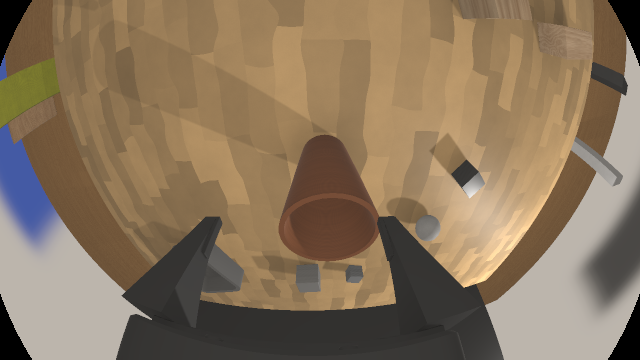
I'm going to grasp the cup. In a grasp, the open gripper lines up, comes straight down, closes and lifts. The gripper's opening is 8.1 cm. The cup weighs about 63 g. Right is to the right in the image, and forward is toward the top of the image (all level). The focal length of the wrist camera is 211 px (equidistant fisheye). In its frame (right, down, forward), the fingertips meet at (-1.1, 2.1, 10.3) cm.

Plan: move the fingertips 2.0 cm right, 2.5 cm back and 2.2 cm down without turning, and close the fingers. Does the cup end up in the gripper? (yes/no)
yes
